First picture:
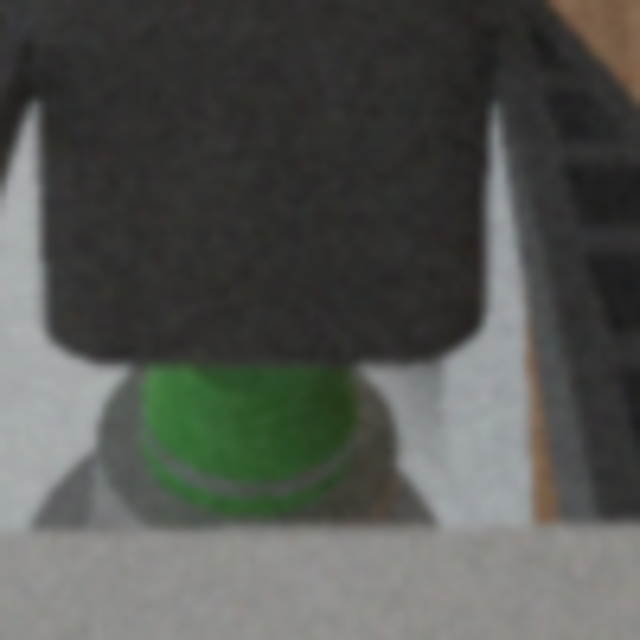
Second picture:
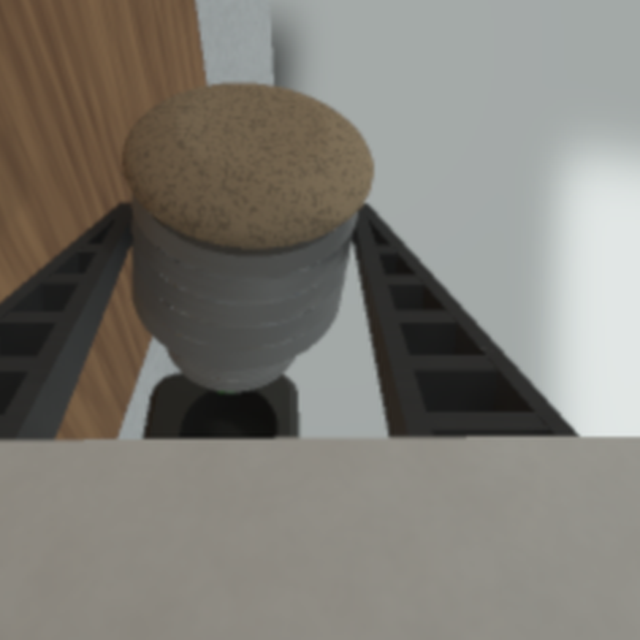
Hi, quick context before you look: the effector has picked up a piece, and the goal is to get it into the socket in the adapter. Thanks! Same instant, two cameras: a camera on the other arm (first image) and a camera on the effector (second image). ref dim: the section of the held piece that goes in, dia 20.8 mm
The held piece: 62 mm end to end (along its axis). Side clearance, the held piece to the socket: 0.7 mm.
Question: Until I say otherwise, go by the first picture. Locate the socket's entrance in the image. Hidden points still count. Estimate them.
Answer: [254, 218]

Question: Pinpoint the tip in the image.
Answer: [257, 341]

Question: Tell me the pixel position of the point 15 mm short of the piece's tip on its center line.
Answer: [245, 475]

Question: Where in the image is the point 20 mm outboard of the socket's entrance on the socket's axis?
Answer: [257, 414]

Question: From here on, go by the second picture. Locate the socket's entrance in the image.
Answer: [229, 430]

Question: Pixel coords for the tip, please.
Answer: [230, 362]

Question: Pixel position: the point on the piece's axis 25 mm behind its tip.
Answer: [238, 278]

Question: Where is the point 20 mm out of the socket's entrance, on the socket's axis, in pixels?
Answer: [227, 372]

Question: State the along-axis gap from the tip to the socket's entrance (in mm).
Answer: 16.1 mm

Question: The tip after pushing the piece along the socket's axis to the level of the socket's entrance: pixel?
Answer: [231, 408]

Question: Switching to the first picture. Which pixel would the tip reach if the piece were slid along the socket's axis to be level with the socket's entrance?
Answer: [255, 186]

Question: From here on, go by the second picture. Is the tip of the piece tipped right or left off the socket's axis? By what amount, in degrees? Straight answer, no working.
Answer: Left, 5°

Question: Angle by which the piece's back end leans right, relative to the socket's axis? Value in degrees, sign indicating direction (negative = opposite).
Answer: 5

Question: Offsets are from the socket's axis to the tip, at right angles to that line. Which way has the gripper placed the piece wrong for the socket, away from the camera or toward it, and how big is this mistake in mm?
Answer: Away from the camera, 5.2 mm.

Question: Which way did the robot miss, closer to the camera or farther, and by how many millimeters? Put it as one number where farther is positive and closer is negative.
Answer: +5.2 mm

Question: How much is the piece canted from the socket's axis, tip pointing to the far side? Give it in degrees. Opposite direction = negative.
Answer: -1

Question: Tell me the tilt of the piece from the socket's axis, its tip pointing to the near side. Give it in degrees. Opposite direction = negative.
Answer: 1

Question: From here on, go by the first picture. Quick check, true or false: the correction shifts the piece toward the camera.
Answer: True

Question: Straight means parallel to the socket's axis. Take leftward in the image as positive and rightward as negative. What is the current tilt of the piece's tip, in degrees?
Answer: -5°

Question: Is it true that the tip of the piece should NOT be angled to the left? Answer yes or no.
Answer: no
